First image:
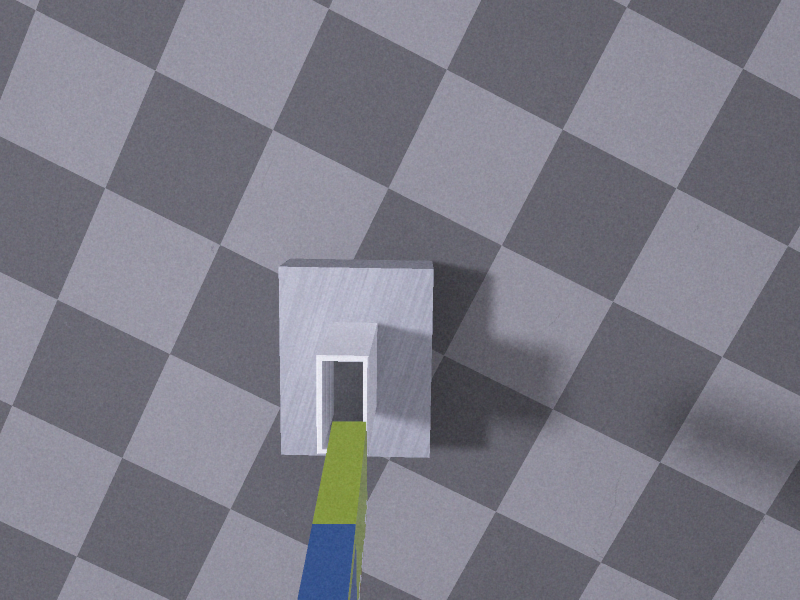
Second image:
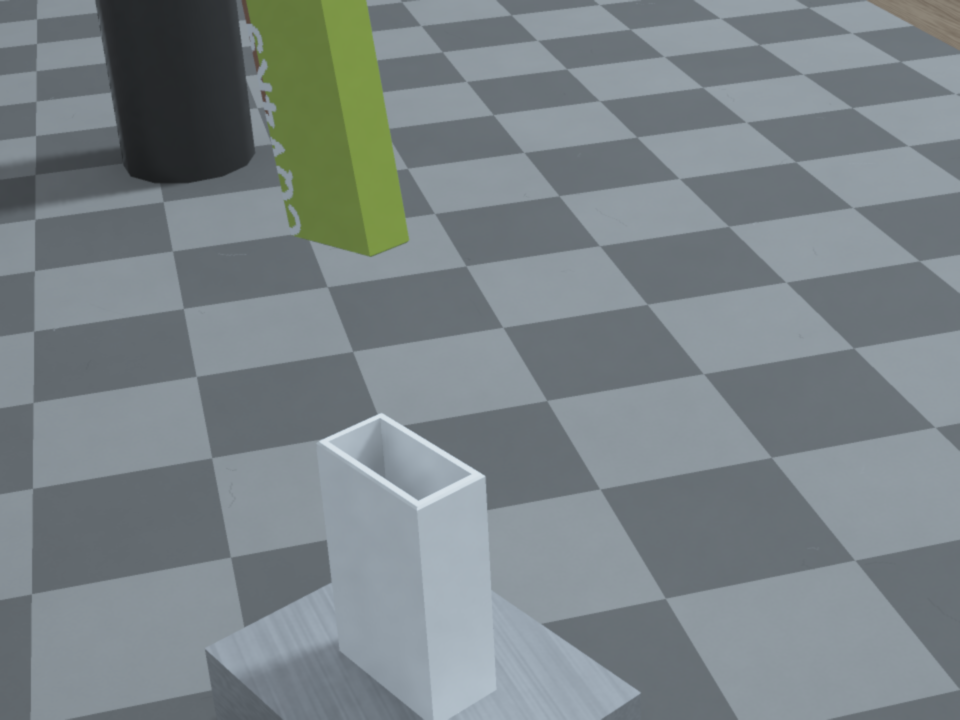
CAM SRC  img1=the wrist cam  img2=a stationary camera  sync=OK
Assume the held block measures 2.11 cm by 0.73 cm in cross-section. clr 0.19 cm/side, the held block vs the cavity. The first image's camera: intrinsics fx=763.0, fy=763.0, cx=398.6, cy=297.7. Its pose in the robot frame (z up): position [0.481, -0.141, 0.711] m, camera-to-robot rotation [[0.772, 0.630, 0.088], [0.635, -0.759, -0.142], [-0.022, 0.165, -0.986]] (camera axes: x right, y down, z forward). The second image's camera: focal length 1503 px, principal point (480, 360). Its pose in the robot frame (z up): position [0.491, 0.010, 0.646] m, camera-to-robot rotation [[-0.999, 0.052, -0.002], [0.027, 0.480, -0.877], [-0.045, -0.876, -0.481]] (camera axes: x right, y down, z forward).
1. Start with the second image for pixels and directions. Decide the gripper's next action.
Tilt the held block's rear end 5° to the right and 6° nearer to the camera, pivoting on its tip. Shift the held block 4.7 mm to the right and 3.2 mm further from the camera. Then guide it straight in.
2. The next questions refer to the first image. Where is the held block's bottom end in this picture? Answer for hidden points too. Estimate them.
(350, 464)
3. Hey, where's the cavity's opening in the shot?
(342, 405)
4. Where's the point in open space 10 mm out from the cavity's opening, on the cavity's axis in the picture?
(338, 417)
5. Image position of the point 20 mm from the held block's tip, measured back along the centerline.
(343, 517)
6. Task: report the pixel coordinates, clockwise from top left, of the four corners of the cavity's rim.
(321, 360), (363, 361), (362, 450), (322, 449)
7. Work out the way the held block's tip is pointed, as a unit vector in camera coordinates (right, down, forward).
[0.01, -0.31, 0.95]
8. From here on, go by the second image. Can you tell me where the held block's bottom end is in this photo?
(349, 239)
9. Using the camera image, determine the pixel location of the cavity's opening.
(398, 457)
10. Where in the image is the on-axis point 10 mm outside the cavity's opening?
(394, 405)
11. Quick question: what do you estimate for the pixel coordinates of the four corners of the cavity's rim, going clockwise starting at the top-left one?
(327, 441), (380, 417), (472, 474), (418, 501)
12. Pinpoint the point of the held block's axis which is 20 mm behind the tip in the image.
(323, 110)
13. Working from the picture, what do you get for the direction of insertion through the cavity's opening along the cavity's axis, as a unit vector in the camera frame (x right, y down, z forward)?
[0.05, 0.88, 0.48]
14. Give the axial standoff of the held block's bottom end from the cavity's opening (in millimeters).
41.6
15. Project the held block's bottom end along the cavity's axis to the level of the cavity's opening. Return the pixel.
(371, 470)
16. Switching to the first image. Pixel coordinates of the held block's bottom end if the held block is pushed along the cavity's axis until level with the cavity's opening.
(363, 406)
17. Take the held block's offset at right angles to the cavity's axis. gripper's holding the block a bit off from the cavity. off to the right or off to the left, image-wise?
to the right
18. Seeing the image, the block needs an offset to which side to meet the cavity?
The left
